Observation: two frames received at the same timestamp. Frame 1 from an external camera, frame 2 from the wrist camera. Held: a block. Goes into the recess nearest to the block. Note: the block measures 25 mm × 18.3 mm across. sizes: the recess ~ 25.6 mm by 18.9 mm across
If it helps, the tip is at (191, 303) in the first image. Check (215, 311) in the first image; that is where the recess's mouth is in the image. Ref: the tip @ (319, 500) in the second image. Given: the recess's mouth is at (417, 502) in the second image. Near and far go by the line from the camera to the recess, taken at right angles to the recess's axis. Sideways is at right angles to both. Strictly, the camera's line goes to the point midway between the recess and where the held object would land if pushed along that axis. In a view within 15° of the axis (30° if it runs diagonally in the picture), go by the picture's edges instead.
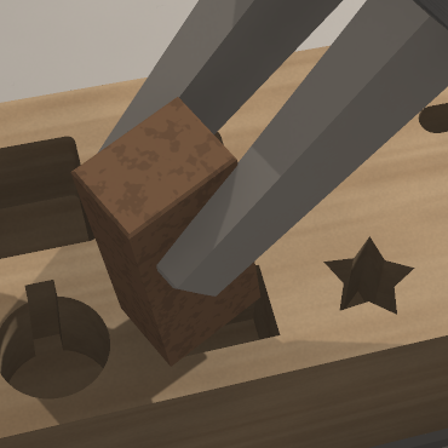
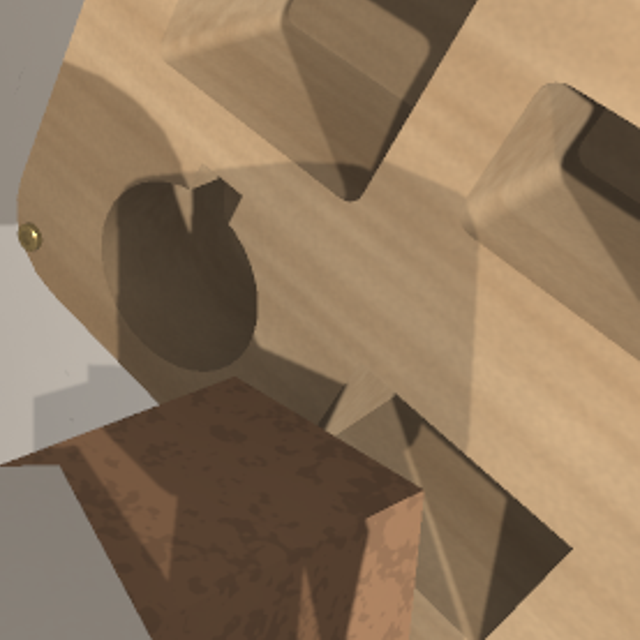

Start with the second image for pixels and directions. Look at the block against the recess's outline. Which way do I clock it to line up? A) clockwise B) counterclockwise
A

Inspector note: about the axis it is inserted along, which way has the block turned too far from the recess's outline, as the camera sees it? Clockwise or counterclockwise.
counterclockwise

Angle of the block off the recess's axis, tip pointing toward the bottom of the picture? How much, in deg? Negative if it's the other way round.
+7

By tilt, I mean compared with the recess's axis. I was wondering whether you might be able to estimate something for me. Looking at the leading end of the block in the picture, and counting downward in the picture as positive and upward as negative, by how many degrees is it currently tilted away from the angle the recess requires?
+7°

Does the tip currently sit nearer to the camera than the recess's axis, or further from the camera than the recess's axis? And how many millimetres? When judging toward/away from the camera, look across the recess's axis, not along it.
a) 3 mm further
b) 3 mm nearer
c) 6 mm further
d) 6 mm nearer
a

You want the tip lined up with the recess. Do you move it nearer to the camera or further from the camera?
nearer

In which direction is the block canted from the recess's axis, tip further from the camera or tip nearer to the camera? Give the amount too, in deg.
nearer, 5°
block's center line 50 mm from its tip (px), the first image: (163, 200)
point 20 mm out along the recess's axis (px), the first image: (218, 267)
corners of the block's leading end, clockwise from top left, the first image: (125, 309), (209, 245), (257, 297), (171, 364)
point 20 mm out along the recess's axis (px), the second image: (310, 586)
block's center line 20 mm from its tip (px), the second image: (179, 566)
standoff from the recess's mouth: 9 mm
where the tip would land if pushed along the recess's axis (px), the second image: (365, 467)
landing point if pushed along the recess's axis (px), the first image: (190, 322)

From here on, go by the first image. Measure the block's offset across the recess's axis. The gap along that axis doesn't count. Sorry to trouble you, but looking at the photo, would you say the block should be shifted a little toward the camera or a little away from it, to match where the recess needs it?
away

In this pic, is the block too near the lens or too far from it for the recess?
Too near
